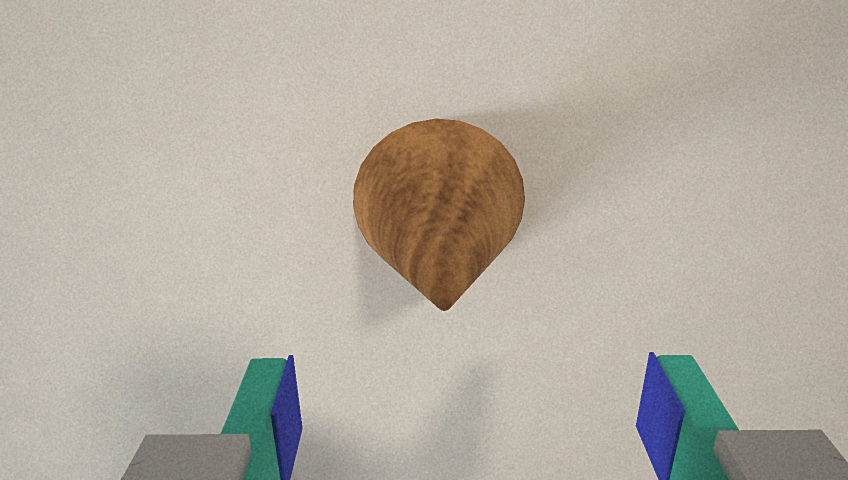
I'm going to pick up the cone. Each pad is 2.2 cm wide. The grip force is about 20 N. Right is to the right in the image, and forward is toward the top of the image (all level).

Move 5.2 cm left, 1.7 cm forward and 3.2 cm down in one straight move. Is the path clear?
No.

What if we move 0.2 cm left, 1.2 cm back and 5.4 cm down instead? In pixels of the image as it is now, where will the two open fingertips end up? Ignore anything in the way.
(324, 310) and (577, 308)
